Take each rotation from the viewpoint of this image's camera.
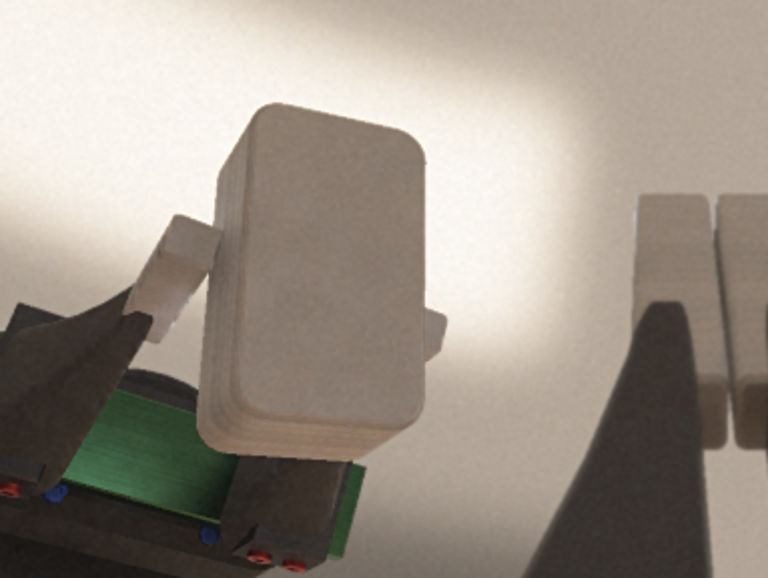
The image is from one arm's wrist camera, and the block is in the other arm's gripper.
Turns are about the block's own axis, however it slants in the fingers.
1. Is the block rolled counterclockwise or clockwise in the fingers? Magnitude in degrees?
13.5° counterclockwise
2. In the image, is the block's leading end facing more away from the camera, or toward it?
Toward
